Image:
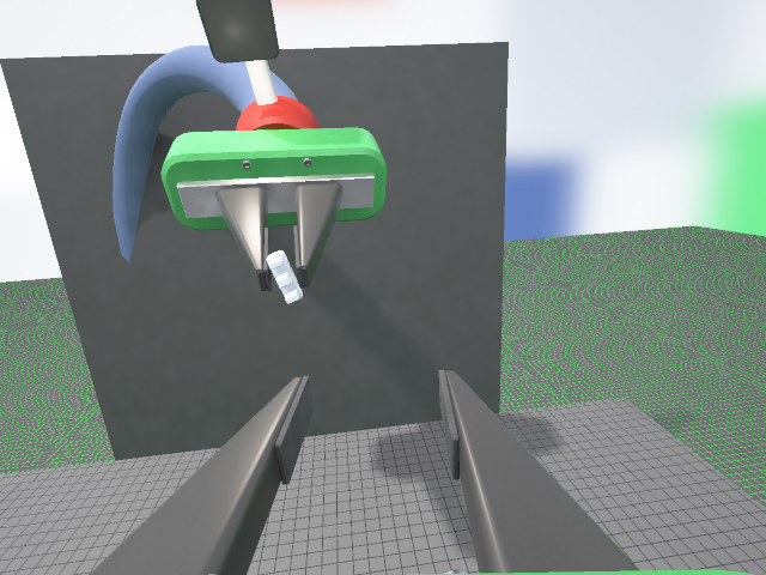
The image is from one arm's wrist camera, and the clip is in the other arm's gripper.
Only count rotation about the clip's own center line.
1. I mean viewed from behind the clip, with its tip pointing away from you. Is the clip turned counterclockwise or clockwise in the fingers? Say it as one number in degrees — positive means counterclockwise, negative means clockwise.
-19
